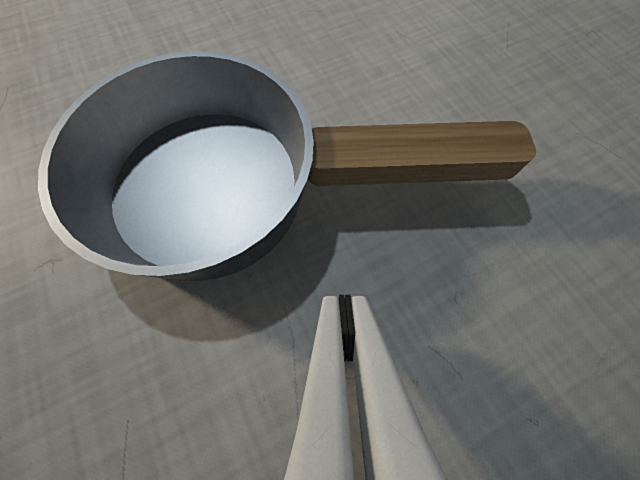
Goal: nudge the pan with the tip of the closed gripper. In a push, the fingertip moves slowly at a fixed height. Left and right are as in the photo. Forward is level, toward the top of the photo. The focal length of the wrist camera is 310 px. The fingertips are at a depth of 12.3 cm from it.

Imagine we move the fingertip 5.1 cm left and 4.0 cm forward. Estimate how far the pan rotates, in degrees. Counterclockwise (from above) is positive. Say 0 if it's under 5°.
-14

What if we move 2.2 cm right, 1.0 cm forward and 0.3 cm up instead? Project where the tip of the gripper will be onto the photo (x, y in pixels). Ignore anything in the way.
[397, 282]

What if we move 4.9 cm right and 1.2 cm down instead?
[454, 312]

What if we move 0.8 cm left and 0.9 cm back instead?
[323, 330]
